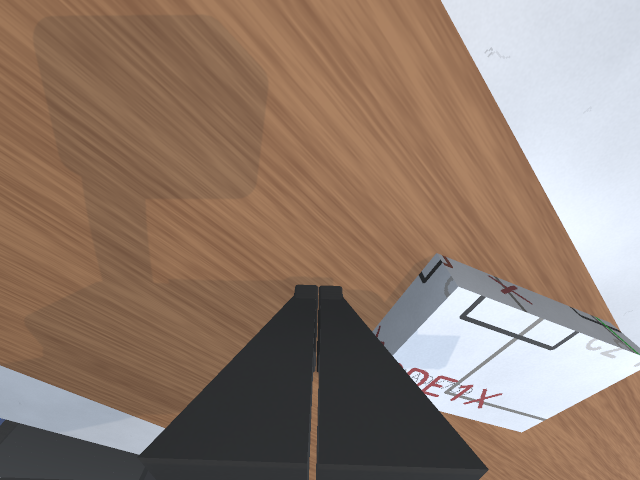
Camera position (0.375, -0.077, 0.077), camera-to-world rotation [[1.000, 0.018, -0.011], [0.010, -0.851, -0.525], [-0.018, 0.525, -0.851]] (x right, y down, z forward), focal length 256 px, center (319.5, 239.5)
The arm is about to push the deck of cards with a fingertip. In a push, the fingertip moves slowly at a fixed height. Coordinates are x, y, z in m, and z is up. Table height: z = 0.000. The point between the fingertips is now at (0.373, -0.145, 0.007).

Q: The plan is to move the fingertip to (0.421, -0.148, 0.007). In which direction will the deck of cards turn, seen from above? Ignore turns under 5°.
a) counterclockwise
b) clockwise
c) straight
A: b
